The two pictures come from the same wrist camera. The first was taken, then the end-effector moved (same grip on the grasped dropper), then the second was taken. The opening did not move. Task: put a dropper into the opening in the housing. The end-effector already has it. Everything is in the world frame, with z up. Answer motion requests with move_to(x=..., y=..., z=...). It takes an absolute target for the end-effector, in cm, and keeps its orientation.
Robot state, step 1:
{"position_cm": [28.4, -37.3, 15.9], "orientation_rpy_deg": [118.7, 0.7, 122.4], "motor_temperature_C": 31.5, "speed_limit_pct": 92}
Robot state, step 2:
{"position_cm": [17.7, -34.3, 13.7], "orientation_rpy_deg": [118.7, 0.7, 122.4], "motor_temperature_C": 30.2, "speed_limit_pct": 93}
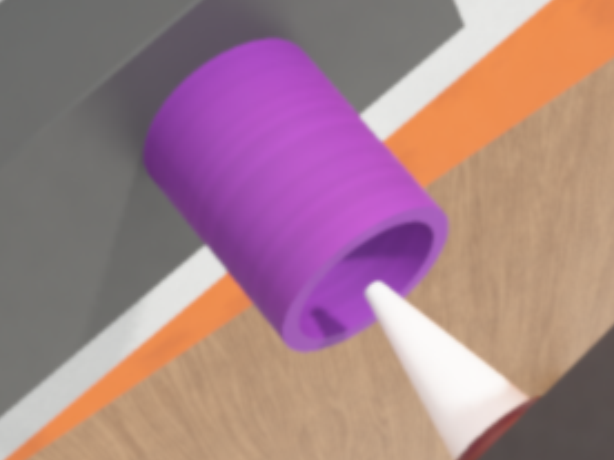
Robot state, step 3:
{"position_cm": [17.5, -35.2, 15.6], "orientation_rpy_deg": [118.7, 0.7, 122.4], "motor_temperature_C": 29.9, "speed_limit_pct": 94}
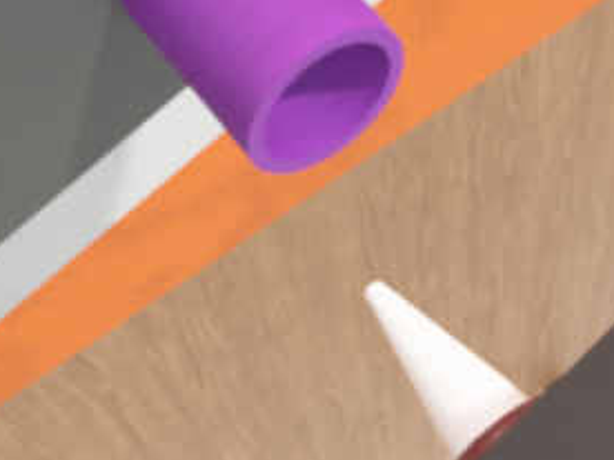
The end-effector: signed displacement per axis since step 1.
[-10.9, 2.1, -0.3]
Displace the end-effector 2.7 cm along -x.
move_to(x=14.8, y=-35.2, z=15.6)
